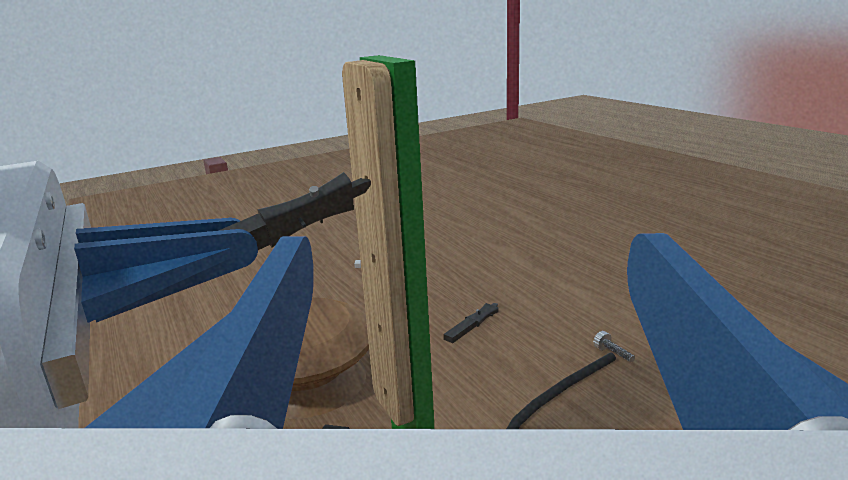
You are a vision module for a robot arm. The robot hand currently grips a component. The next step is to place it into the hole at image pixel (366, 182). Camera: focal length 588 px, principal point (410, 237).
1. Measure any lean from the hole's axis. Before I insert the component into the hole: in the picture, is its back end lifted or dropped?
Dropped

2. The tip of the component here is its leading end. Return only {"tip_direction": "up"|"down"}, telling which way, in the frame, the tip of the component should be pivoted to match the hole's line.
{"tip_direction": "down"}

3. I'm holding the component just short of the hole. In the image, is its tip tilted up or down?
Up

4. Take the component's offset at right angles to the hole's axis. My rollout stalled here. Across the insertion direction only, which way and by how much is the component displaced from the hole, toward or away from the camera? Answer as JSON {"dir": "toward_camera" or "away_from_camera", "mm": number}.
{"dir": "toward_camera", "mm": 35.8}

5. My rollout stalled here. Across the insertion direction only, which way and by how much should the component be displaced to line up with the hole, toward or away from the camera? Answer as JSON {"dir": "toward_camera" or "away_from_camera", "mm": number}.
{"dir": "away_from_camera", "mm": 35.8}

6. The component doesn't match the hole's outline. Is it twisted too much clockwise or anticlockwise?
clockwise

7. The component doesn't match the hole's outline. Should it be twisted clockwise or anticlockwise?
anticlockwise

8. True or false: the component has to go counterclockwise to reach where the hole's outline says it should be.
True.
